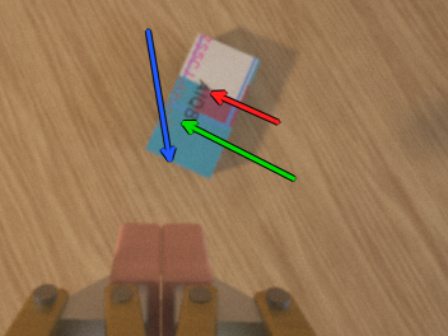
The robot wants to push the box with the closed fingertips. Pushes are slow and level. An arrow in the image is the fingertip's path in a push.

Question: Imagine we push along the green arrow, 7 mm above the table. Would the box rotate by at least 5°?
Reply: Yes
